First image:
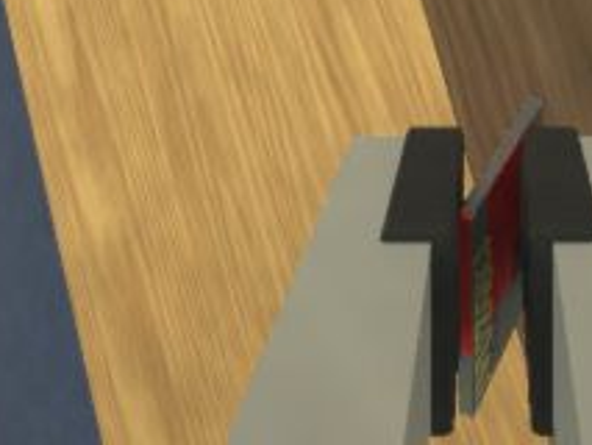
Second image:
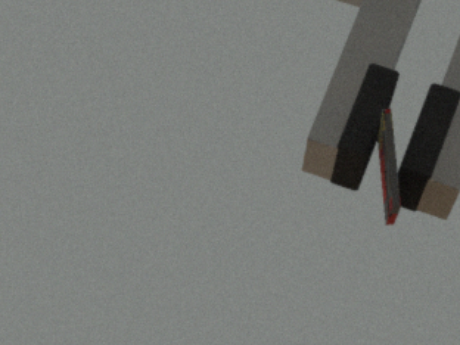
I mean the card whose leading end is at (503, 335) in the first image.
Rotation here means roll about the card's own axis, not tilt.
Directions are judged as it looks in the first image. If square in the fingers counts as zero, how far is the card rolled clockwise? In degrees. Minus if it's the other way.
25.1
